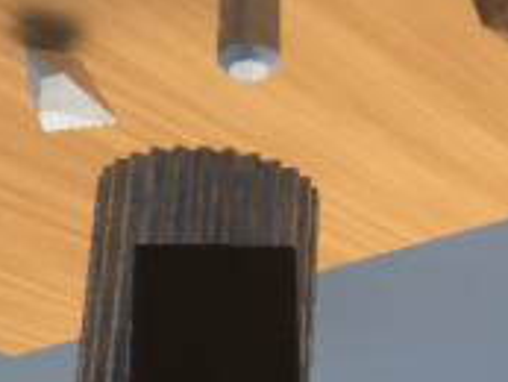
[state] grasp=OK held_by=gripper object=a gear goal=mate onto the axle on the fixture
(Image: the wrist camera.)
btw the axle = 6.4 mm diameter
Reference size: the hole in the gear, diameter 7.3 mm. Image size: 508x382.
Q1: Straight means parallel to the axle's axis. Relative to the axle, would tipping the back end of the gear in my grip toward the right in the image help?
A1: Yes
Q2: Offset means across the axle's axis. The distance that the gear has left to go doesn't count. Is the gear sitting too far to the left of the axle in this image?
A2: Yes
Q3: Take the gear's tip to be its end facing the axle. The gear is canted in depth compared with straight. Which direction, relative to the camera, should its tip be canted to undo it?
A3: Away from the camera
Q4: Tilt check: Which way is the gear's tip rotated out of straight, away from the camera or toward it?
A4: The tip is rotated 3° toward the camera.
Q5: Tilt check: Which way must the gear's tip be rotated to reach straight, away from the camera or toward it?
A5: The tip must be rotated 3° away from the camera.
